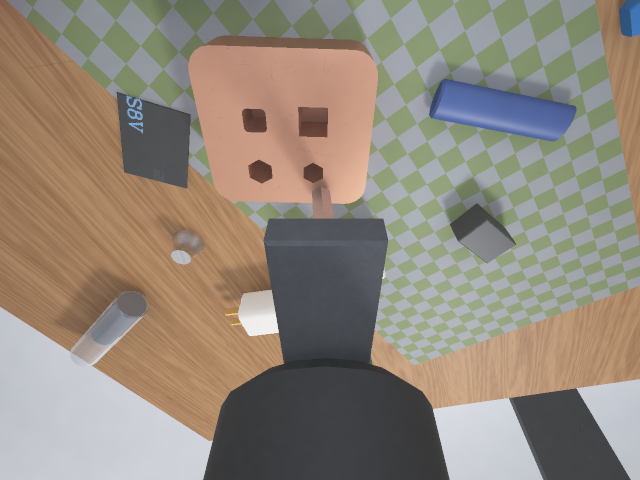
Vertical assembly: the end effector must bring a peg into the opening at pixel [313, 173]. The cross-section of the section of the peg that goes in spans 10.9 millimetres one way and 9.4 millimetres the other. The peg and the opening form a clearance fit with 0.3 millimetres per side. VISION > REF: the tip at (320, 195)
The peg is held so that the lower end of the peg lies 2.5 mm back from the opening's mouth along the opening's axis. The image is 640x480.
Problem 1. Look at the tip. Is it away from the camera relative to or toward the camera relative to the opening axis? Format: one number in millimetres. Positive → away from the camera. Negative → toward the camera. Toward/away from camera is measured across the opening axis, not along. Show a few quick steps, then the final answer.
Tip at (320, 195), opening at (313, 173)
Gap along the axis ≈ 2.5 mm
Pushed straight in, it lands at (321, 192)
Its miss has a component of 19.2 px away from the camera
Scale that way ≈ 1.71 px/mm
Offset = 19.2 / 1.71 = 11.2 mm
So: 11.2
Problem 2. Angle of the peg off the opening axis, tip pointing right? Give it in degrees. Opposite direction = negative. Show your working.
Tip at (320, 195)
10 mm back along its center line: (322, 206)
If it were straight, that would be at (320, 205)
The difference has a component of 1.5 px right
At about 1.99 px/mm, that's 1.5 / 1.99 = 0.8 mm
Its back end leans asin(0.8 / 10) = 5° that way, so its tip points left
So: -5
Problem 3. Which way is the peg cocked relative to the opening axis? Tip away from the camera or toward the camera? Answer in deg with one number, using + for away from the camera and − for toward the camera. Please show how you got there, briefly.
Tip at (320, 195)
10 mm back along its center line: (322, 206)
If it were straight, that would be at (320, 205)
The difference has a component of 0.5 px away from the camera
At about 1.68 px/mm, that's 0.5 / 1.68 = 0.3 mm
Its back end leans asin(0.3 / 10) = 2° that way, so its tip points toward the camera
So: -2
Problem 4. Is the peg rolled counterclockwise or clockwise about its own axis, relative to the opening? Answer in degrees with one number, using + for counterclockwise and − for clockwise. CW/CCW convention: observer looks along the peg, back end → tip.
2
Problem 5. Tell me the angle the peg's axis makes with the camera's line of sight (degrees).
33 deg
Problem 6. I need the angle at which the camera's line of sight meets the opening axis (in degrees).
28 deg
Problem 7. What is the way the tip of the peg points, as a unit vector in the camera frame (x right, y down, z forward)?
[-0.07, -0.67, 0.74]
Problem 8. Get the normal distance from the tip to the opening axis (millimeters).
12.2 mm
